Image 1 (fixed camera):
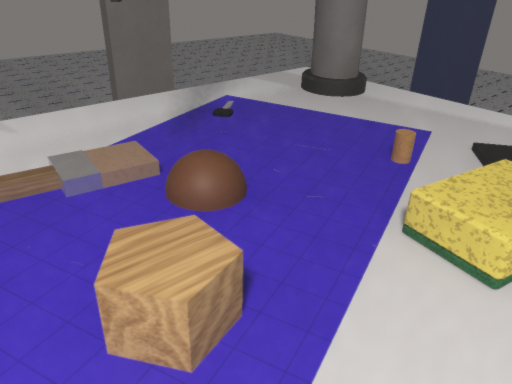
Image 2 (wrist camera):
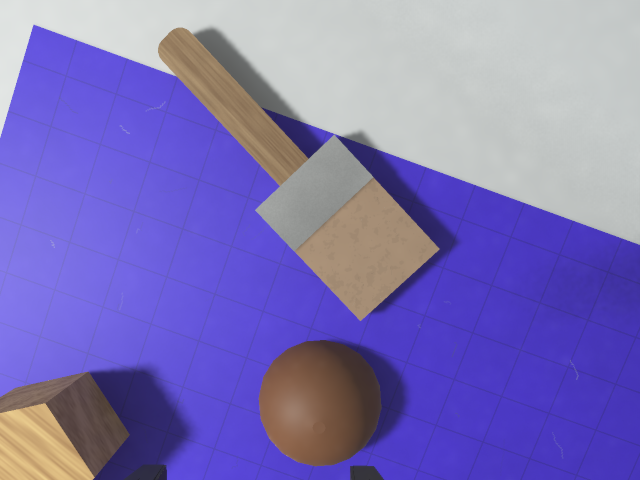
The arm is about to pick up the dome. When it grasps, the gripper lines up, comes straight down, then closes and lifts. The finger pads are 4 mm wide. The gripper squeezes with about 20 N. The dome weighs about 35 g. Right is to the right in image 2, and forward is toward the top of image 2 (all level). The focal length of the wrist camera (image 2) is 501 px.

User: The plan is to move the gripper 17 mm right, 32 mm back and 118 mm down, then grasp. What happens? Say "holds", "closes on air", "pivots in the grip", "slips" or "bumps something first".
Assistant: bumps something first

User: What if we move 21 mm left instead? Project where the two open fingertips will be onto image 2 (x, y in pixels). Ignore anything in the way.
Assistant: [78, 472] and [261, 473]

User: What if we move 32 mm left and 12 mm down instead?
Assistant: [61, 445] and [225, 446]

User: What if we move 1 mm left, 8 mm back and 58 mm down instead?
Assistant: [217, 403] and [340, 404]
